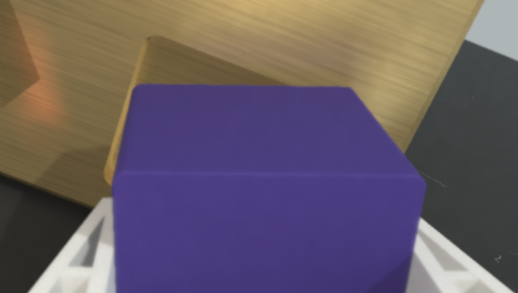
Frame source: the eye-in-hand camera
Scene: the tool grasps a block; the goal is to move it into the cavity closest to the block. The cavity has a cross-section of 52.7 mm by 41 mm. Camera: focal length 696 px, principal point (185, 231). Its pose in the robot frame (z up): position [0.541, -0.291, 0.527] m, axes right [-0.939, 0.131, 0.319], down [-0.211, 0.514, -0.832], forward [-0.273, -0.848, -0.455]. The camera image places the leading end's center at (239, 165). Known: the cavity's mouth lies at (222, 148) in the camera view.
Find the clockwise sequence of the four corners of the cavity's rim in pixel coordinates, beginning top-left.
(146, 30), (357, 110), (289, 253), (100, 182)
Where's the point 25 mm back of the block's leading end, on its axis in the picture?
(249, 211)
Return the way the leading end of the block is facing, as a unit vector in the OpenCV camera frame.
[-0.01, -0.46, 0.89]
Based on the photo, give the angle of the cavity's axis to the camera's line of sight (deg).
19.6
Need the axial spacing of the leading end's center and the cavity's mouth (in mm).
10
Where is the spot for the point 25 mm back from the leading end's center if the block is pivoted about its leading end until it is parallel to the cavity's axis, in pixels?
(229, 207)
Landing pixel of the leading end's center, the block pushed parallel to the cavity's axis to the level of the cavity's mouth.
(242, 150)
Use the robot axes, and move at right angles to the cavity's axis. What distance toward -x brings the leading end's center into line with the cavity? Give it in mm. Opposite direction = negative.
-5
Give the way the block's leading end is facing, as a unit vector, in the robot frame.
[-0.14, -0.99, -0.02]
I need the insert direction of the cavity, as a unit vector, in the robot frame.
[-0.29, -0.96, 0.00]
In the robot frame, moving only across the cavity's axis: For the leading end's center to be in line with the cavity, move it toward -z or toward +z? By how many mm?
1 mm -z
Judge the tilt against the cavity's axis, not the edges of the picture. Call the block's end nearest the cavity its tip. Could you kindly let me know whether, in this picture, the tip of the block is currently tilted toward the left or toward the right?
The tip is tilted toward the left.
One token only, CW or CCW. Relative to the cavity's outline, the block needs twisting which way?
CW
